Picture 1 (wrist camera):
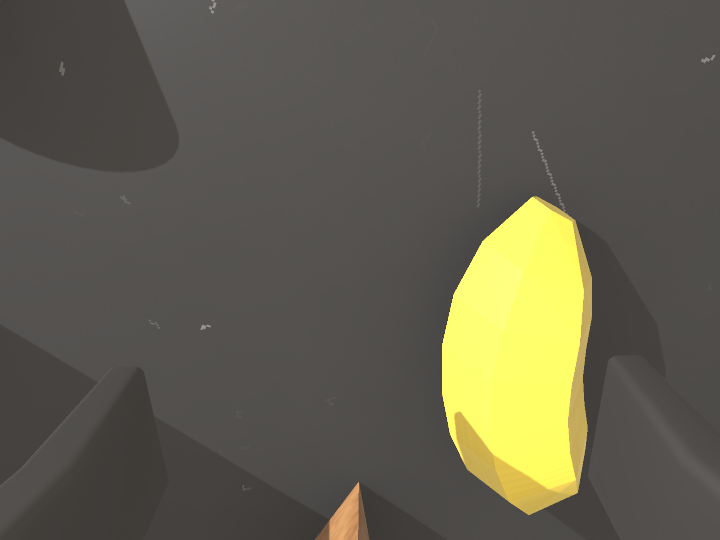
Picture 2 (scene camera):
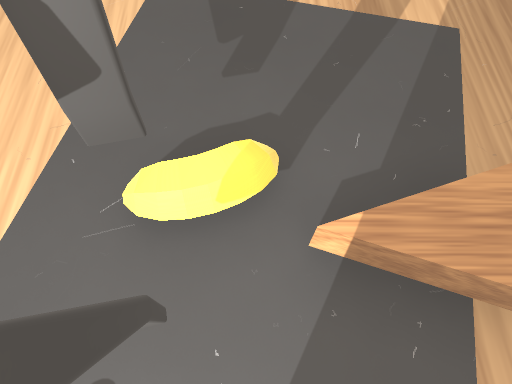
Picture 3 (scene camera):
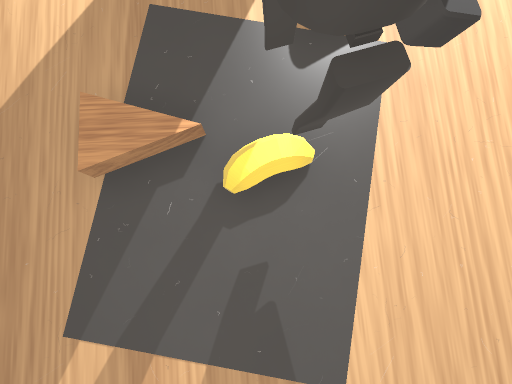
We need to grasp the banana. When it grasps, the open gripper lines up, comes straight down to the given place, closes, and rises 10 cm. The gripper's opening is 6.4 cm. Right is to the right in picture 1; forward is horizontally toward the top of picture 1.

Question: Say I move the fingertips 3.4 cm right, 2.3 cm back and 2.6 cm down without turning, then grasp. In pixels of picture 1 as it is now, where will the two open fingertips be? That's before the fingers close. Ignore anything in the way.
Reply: [383, 435] and [698, 429]

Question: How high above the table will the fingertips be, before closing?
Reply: 3.8 cm

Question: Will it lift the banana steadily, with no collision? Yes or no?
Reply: No
